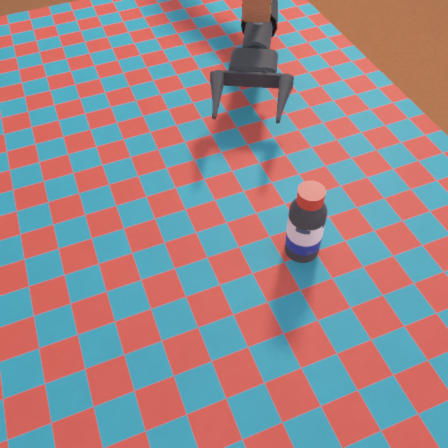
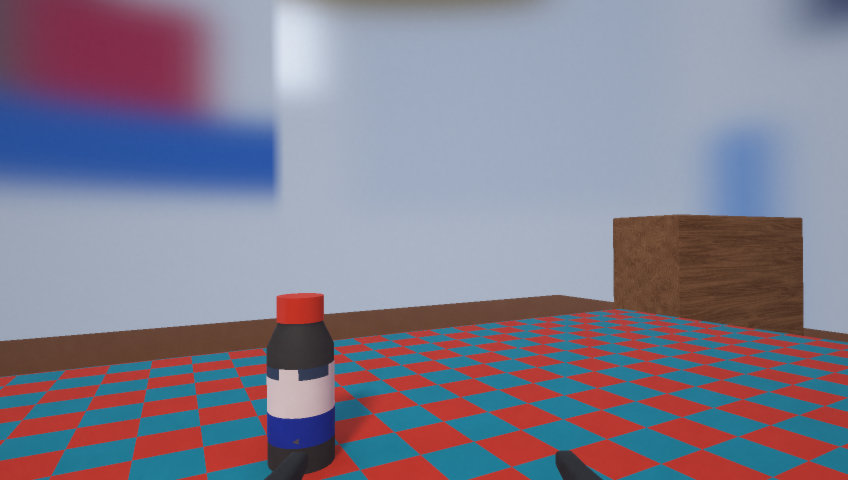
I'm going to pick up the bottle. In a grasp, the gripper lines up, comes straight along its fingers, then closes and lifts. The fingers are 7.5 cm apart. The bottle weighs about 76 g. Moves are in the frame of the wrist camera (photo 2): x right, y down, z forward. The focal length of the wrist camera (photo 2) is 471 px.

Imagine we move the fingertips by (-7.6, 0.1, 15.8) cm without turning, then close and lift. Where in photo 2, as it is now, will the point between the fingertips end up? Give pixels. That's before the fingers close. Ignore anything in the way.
(309, 345)

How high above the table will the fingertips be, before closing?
6.6 cm

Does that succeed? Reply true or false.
true

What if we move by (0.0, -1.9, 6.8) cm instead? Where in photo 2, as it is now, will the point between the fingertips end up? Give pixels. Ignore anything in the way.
(429, 345)

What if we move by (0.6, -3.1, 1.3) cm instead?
(449, 346)

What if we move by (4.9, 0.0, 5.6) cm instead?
(545, 397)

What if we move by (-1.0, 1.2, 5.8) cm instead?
(406, 423)
